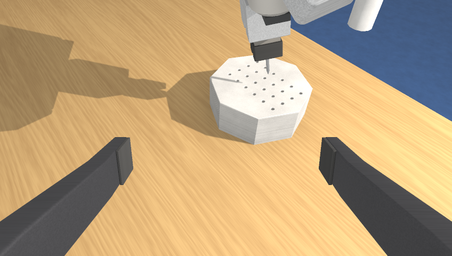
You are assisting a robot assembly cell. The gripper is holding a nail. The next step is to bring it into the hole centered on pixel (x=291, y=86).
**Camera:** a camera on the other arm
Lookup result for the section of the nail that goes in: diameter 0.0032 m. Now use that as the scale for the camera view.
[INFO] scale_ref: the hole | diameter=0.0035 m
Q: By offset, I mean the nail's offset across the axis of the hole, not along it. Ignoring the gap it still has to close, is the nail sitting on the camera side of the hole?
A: Yes
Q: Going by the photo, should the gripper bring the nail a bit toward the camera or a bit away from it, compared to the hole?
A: A bit away from the camera, 10.8 mm.
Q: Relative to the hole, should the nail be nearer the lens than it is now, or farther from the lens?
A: Farther
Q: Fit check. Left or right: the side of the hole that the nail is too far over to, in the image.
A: Left
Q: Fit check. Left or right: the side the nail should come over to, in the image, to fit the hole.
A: Right
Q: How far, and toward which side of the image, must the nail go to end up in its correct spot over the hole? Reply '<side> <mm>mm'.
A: right 25.8mm
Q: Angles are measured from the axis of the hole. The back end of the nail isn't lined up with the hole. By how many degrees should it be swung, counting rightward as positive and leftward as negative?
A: +10°
